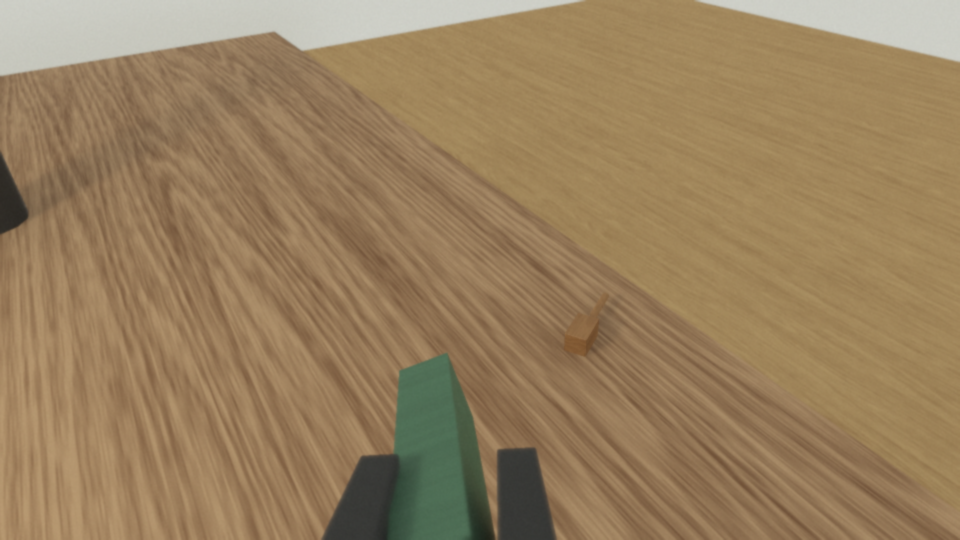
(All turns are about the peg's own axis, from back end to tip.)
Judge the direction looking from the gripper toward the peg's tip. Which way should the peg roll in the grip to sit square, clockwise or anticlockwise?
Clockwise
